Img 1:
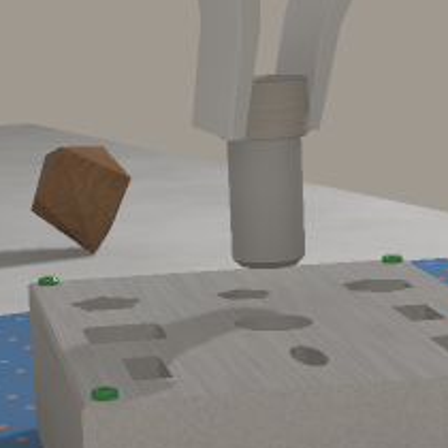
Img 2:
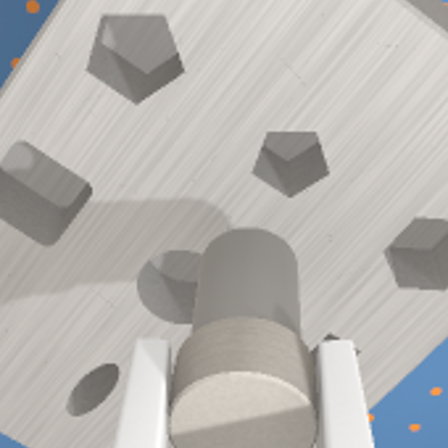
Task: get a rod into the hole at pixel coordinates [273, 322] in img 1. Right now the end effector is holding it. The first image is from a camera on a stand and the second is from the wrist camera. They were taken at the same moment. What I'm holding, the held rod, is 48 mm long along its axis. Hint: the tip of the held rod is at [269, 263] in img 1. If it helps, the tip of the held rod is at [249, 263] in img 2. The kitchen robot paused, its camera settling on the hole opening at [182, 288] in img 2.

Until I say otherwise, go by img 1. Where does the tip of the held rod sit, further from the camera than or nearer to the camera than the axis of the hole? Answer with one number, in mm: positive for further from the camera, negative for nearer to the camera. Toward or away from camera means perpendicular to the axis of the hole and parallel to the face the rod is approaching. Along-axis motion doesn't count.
20
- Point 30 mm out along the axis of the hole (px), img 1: [270, 203]
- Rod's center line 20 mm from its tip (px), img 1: [265, 186]
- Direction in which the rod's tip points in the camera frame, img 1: [0.05, 0.97, 0.25]
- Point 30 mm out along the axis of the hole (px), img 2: [170, 378]
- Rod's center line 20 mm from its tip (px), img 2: [246, 324]
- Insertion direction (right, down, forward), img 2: [0.00, -0.34, 0.94]
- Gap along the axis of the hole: 11 mm
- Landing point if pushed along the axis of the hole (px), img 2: [249, 234]
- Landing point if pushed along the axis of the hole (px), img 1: [270, 306]
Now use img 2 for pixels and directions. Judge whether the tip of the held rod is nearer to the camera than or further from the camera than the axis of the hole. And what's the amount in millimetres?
15 mm nearer
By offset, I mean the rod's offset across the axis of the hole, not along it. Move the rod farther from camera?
Yes
